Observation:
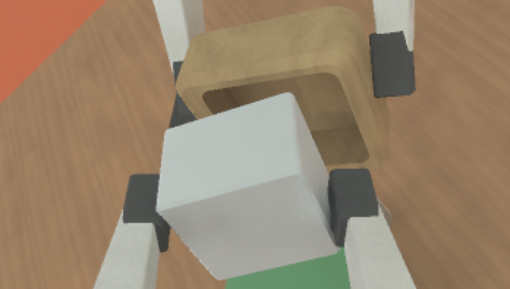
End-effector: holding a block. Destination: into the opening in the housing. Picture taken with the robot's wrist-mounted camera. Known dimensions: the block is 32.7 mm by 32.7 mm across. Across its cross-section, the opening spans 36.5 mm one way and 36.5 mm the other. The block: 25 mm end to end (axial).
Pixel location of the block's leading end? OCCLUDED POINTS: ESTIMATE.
(250, 153)
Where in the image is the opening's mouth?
(288, 128)
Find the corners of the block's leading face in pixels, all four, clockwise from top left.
(167, 130), (289, 91), (326, 174), (219, 203)
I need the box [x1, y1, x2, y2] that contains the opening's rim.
[197, 70, 372, 172]
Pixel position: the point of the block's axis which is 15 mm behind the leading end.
(252, 199)
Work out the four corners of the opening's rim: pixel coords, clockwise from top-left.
(197, 92), (335, 70), (372, 161), (252, 172)
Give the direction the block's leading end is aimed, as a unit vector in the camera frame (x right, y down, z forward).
[-0.03, -0.74, 0.67]
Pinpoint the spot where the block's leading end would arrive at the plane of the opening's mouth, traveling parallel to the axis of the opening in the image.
(257, 120)
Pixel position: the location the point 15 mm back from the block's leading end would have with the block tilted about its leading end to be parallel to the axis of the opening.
(239, 204)
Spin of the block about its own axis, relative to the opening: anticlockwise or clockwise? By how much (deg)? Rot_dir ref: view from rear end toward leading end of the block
clockwise, 1 deg
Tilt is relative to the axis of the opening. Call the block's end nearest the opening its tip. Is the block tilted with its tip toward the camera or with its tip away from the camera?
It's tilted 10° with its tip away from the camera.
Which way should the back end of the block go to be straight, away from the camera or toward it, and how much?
Away from the camera, 10 degrees.
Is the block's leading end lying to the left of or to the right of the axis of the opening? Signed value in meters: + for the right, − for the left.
-0.008
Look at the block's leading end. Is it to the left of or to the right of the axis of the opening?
left
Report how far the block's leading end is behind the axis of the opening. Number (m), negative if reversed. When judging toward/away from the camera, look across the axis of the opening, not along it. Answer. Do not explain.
-0.001
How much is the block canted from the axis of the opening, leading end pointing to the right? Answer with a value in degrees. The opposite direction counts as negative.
-11
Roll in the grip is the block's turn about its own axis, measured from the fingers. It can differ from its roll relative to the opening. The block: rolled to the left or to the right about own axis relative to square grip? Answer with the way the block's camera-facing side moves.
left
